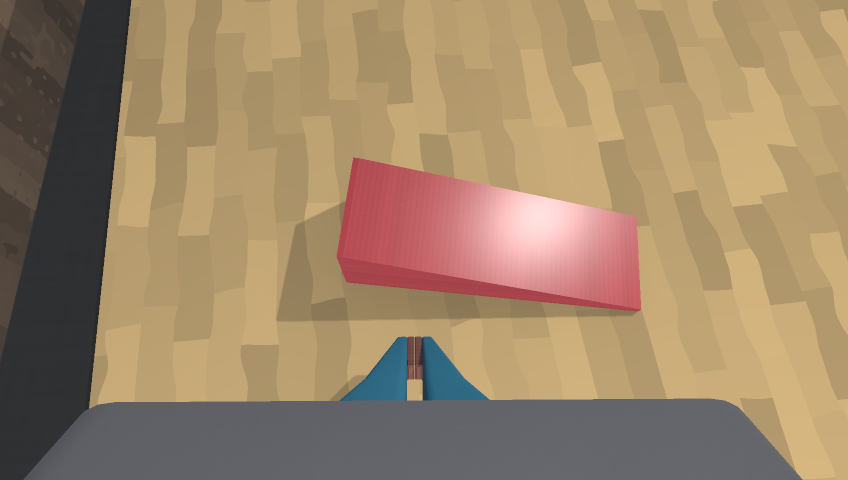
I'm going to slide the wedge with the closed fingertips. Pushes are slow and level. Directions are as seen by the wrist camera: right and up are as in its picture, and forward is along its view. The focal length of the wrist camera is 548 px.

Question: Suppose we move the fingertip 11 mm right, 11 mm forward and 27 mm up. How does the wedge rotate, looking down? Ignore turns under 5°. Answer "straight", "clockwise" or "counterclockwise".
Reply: straight
